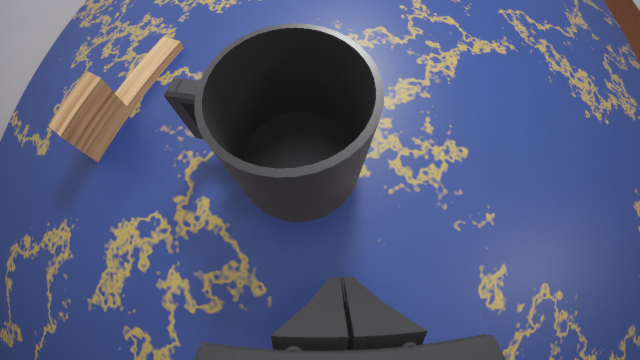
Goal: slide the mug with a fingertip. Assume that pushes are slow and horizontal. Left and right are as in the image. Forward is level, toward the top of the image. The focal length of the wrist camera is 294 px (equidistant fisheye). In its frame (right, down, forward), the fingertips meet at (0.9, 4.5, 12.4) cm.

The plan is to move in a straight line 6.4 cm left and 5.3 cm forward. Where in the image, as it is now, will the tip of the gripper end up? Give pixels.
(212, 168)

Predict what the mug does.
It slides along with almost no turn.
